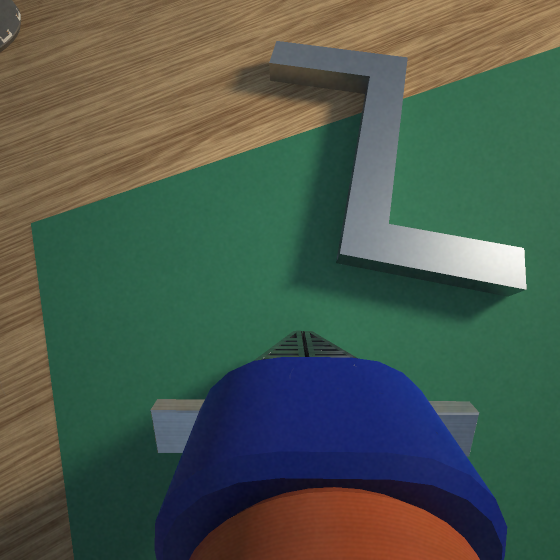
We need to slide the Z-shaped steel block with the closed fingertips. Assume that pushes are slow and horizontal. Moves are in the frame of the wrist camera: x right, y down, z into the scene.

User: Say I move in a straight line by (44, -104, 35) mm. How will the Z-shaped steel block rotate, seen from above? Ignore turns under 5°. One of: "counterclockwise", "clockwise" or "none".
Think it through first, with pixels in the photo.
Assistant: The push goes from (302, 344) to (367, 166).
In the photo, it goes mostly up.
The center of mass is at (375, 150).
The push's line passes through the center of mass.
Pushing up, through the center of mass, slides it with almost no turn.
Answer: none
